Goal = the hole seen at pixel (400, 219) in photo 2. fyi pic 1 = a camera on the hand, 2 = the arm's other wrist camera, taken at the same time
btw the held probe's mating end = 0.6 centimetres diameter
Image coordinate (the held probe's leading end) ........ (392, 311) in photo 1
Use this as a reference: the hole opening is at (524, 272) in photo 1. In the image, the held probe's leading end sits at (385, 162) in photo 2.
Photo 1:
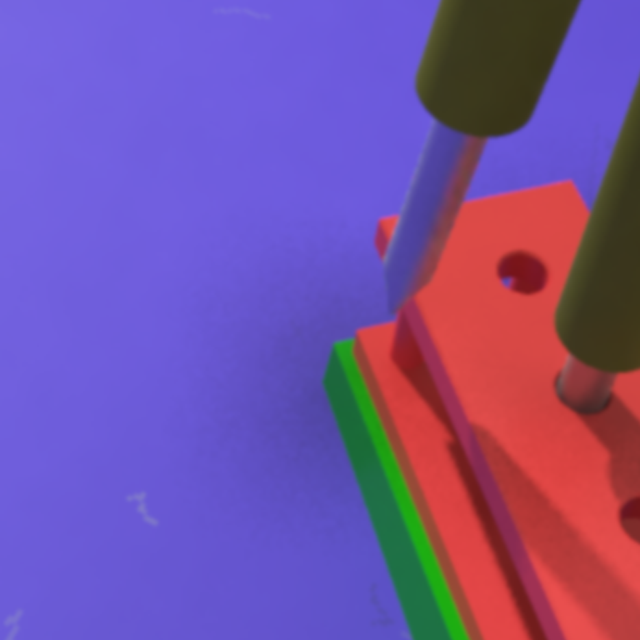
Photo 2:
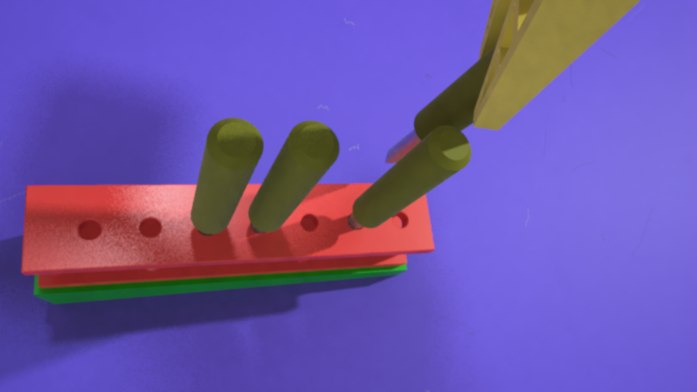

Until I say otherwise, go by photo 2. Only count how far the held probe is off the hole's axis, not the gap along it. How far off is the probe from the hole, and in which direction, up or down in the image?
19.9 mm up
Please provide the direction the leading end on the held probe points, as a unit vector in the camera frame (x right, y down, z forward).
[-0.31, 0.23, 0.92]
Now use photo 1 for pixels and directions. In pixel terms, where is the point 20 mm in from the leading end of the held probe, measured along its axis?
(431, 207)
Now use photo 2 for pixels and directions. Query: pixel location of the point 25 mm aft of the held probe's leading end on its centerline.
(413, 141)
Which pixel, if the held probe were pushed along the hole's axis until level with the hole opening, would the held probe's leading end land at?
(379, 168)
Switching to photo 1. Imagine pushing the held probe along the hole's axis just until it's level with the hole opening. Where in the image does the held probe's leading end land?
(384, 343)
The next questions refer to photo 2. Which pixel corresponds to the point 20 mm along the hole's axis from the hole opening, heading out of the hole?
(423, 204)
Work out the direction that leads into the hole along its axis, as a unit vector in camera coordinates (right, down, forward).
[-0.33, 0.30, 0.89]
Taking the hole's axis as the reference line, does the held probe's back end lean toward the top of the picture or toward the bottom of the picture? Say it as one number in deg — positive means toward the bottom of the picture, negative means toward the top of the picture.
+5
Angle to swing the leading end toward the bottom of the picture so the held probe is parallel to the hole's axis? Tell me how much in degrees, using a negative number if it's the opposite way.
+5
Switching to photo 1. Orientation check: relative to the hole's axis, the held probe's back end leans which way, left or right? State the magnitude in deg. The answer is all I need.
5° right
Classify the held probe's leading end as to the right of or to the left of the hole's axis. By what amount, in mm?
14.0 mm left
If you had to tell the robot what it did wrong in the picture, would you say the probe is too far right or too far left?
I'd say it's too far left.
